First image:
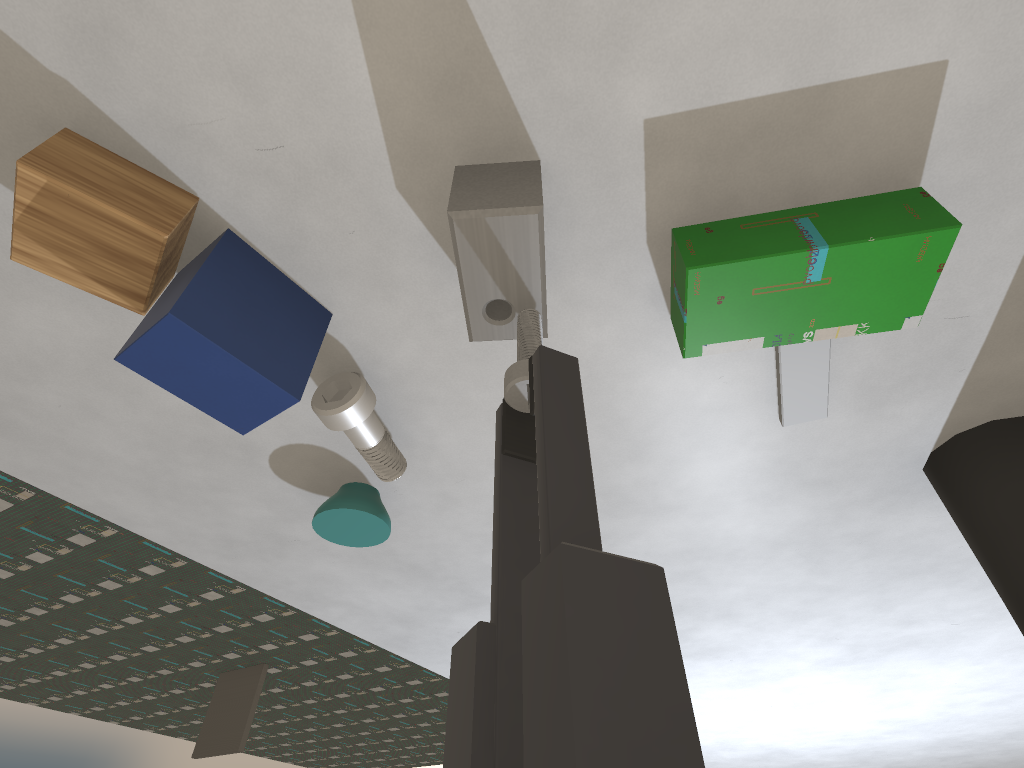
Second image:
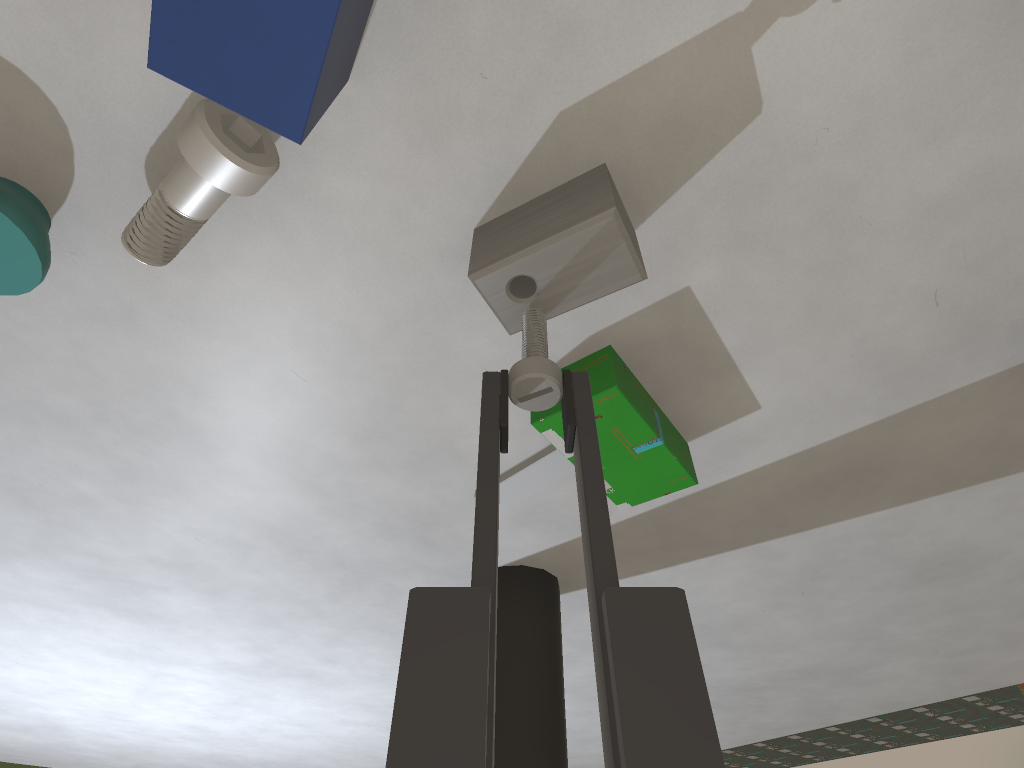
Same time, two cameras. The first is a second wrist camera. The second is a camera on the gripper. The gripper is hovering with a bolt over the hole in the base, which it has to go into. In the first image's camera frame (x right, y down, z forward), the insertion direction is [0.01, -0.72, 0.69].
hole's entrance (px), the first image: [498, 312]
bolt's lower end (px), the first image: [529, 317]
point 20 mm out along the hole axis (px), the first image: [497, 354]
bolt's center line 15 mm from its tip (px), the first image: [530, 349]
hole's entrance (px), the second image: [522, 289]
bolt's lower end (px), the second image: [534, 317]
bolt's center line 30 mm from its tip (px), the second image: [535, 383]
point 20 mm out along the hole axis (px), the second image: [522, 330]
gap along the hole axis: 2.1 mm
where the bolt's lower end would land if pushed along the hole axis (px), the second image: [534, 313]
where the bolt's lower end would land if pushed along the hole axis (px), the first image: [529, 313]

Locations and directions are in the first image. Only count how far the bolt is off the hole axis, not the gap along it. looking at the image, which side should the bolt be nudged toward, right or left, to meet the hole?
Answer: left

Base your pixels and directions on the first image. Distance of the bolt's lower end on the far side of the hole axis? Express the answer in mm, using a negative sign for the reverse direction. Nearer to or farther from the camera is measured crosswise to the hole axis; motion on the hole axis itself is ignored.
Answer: +0.3
